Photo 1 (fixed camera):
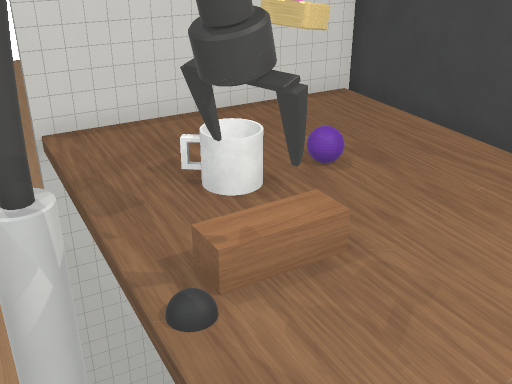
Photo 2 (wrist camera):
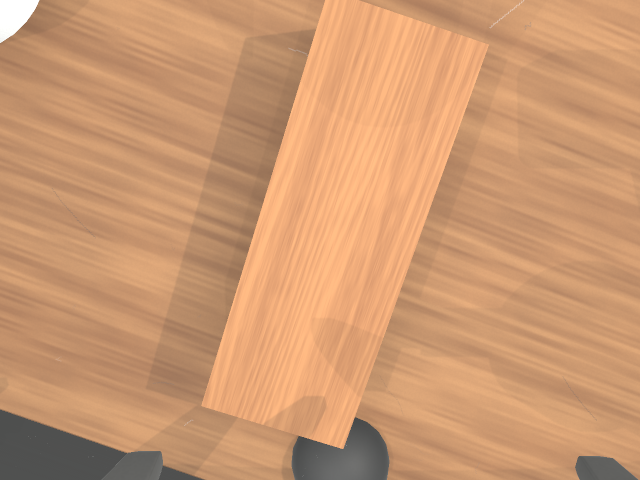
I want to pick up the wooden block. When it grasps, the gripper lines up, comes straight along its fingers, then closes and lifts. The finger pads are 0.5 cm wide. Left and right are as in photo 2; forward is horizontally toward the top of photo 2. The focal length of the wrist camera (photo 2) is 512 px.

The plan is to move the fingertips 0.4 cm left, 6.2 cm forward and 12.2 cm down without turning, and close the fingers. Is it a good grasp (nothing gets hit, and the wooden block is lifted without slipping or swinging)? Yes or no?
Yes

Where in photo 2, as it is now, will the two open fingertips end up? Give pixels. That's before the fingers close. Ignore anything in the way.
(234, 162) and (442, 163)
